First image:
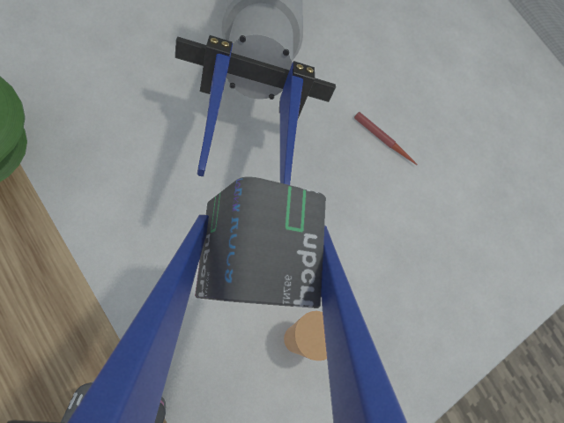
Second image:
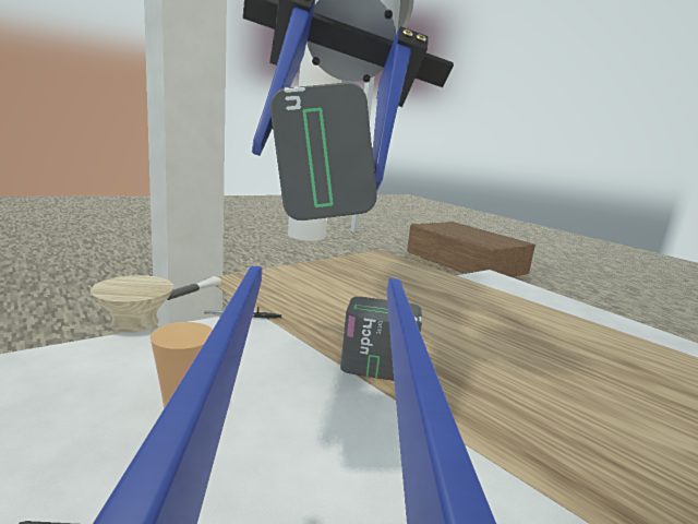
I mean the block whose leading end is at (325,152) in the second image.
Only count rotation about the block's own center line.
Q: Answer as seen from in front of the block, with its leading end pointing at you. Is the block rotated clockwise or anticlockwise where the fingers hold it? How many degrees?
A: 23 degrees anticlockwise

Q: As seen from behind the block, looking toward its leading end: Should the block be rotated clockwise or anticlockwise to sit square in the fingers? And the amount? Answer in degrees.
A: 23 degrees anticlockwise

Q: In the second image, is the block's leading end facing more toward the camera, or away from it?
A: Toward

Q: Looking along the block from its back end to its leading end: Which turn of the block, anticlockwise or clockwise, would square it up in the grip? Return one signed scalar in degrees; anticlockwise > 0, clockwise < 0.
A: 23

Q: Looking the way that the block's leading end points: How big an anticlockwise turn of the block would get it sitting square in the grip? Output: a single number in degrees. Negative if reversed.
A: 23
